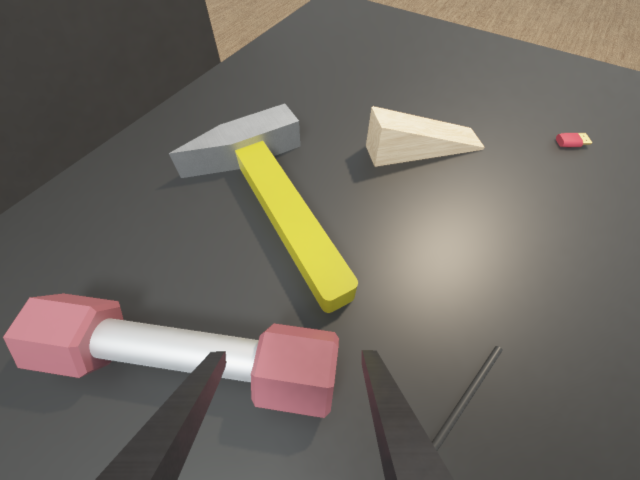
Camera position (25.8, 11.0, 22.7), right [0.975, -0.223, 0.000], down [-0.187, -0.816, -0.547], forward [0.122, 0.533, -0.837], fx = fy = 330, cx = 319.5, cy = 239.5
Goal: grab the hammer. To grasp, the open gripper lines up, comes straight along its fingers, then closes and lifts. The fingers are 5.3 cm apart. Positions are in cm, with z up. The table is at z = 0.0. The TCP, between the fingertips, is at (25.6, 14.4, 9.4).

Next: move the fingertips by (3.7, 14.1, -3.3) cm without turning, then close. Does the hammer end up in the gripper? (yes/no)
no
